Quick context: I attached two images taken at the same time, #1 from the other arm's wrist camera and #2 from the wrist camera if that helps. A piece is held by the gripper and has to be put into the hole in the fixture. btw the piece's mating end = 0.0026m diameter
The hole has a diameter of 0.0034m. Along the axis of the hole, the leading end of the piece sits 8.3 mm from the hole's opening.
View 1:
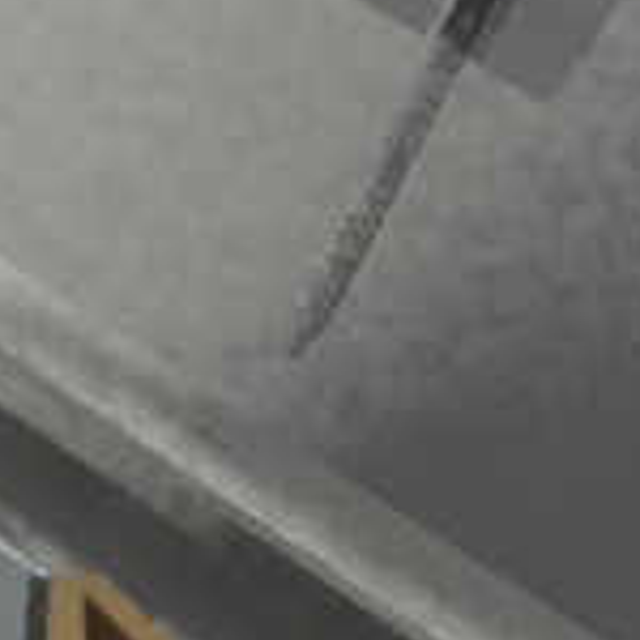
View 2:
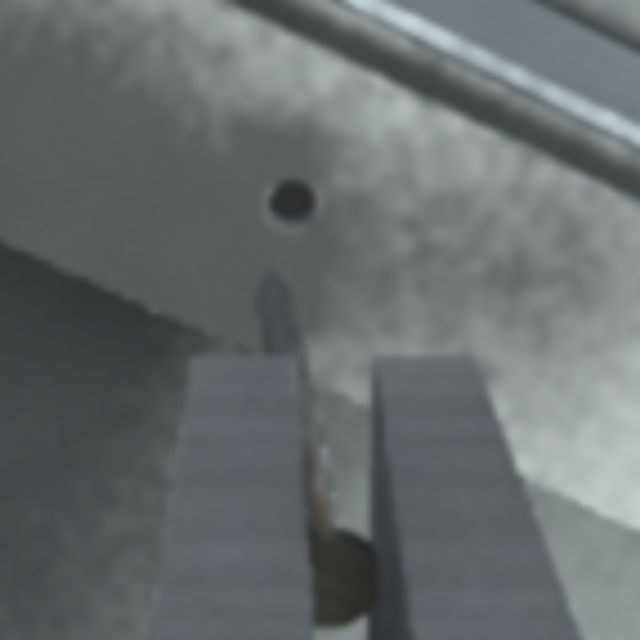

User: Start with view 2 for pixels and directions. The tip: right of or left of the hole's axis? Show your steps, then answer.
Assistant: Tip at (269, 270), hole at (293, 207)
Gap along the axis ≈ 8.3 mm
Pushed straight in, it lands at (257, 211)
Its miss has a component of 35.5 px left
Scale that way ≈ 14.33 px/mm
Offset = 35.5 / 14.33 = 2.5 mm
=> left
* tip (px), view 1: (292, 357)
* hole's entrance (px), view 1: (216, 437)
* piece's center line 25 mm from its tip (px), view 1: (441, 65)
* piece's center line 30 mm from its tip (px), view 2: (320, 540)
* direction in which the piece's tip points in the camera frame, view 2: [-0.06, -0.31, 0.95]
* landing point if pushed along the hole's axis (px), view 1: (245, 450)
